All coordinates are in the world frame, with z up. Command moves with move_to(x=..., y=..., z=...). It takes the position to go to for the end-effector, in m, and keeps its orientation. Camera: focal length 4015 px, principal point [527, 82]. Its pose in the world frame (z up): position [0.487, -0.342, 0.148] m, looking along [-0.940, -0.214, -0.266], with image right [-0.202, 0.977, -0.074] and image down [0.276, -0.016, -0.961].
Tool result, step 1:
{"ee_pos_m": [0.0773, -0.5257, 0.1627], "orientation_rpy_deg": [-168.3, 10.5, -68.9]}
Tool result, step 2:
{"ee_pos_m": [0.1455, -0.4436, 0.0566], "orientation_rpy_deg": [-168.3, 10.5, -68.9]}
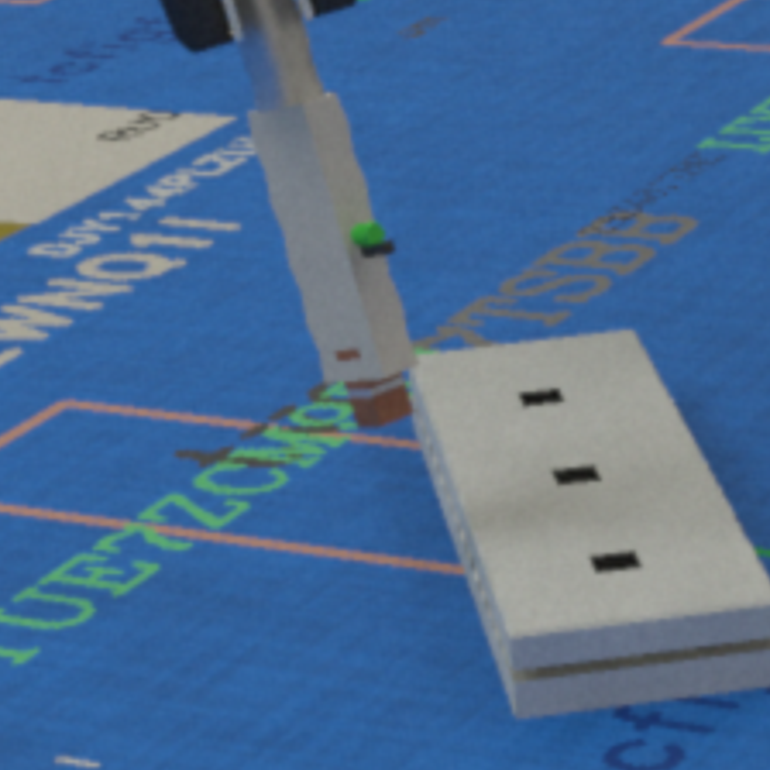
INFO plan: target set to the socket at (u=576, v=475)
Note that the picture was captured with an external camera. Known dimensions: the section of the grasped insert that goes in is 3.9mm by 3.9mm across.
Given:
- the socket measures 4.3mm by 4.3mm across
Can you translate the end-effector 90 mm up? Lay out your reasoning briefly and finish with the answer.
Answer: Now at [0.1455, -0.4436, 0.0566]
Move by [0.0000, 0.0000, 0.0900]
x: 0.1455 + 0.0000 = 0.1455
y: -0.4436 + 0.0000 = -0.4436
z: 0.0566 + 0.0900 = 0.1466
=> move_to(x=0.1455, y=-0.4436, z=0.1466)

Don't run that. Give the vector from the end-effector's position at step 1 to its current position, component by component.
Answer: [0.0682, 0.0821, -0.1061]

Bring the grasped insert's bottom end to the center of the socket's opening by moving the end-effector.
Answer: move_to(x=0.1315, y=-0.4290, z=0.0458)
